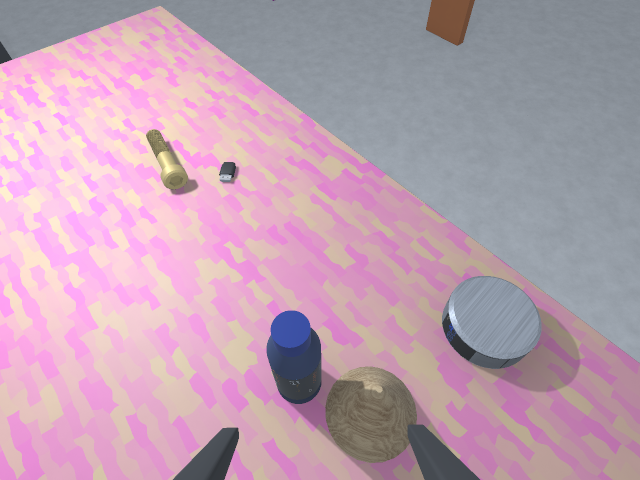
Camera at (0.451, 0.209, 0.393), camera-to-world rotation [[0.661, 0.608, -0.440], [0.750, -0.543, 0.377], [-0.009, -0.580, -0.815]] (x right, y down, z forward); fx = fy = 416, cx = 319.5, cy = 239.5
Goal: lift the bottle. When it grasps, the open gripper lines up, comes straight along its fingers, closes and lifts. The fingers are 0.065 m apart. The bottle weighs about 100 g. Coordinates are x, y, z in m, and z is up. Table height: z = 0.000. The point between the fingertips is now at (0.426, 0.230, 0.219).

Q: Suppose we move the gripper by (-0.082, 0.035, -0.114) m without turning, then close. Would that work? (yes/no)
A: yes
